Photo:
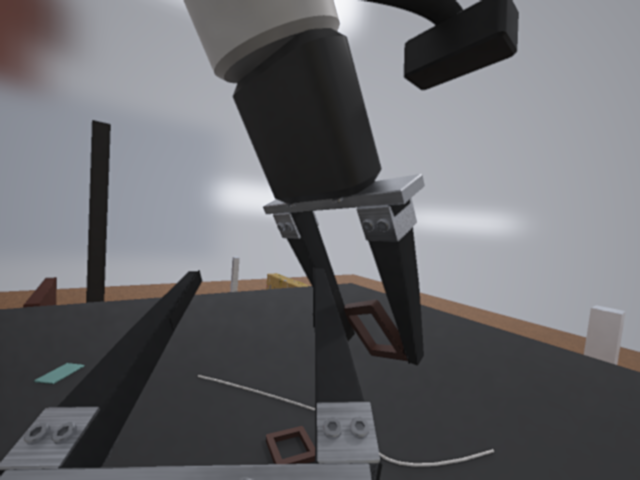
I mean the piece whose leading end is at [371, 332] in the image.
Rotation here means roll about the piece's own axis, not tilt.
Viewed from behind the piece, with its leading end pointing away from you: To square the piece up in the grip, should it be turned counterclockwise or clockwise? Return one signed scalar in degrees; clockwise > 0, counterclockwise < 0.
-24

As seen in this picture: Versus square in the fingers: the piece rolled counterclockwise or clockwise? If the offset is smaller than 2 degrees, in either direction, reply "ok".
Counterclockwise
